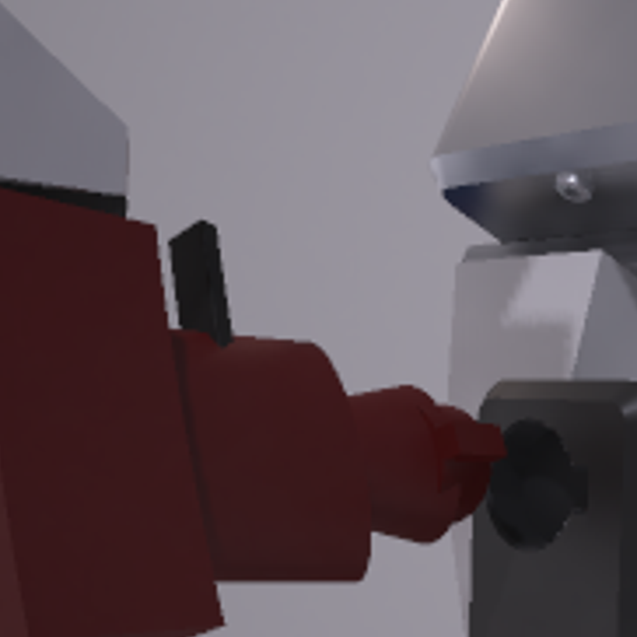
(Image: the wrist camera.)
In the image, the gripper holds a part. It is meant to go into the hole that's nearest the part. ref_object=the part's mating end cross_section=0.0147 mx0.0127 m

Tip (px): (446,465)
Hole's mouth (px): (527,485)
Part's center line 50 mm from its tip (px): (53,446)
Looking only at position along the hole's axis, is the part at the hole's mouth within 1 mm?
No
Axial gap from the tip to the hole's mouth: 8 mm
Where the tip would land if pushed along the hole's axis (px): (501,467)
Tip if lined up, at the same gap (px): (472,483)
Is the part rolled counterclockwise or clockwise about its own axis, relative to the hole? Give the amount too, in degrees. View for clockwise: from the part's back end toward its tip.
Counterclockwise, 21.1°
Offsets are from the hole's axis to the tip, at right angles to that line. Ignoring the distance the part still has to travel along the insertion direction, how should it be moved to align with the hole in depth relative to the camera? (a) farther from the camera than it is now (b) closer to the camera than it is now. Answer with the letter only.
b
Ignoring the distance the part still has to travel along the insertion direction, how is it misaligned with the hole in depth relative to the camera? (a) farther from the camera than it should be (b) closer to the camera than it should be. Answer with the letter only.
a
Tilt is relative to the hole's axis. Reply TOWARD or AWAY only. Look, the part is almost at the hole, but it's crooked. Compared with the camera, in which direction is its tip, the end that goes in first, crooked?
AWAY
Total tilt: 12.3°
